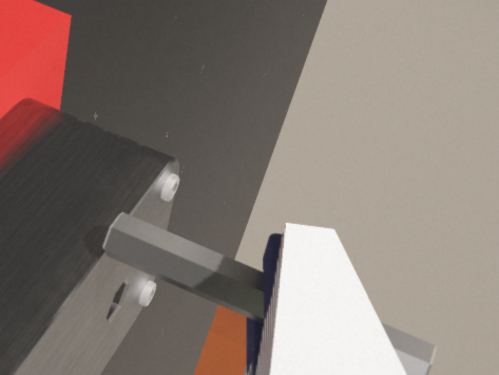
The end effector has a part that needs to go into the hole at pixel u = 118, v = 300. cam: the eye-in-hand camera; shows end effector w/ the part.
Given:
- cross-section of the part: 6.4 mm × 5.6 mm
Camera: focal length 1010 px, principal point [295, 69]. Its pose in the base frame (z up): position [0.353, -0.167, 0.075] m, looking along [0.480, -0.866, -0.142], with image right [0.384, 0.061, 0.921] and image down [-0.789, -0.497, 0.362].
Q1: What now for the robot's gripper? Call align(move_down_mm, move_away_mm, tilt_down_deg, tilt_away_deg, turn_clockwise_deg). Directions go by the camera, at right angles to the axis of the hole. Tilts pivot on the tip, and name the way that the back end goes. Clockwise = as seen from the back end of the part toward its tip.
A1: align(8.2, 21.7, 0, 0, 1)
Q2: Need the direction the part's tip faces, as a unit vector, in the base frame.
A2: [0.00, 0.00, -1.00]
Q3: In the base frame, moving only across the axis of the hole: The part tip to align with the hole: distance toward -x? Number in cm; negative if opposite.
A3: 0.2
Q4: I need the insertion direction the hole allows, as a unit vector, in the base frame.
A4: [0.00, 0.00, -1.00]
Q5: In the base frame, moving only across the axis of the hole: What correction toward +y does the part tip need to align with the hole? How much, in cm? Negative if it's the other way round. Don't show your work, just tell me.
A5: -2.3
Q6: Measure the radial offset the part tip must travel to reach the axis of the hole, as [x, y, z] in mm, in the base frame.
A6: [-2.5, -23.1, 0.0]
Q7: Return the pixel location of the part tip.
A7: [112, 233]
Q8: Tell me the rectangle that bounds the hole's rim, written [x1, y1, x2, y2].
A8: [108, 280, 128, 320]
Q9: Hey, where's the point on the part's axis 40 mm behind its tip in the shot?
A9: [389, 352]
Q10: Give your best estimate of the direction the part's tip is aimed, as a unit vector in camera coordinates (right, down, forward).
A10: [-0.92, -0.36, 0.14]
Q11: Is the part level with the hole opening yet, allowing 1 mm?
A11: yes
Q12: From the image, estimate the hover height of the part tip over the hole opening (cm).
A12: 0.0 cm
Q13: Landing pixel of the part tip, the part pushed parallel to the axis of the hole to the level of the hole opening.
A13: [111, 232]
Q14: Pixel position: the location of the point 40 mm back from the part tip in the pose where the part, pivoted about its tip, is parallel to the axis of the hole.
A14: [389, 352]
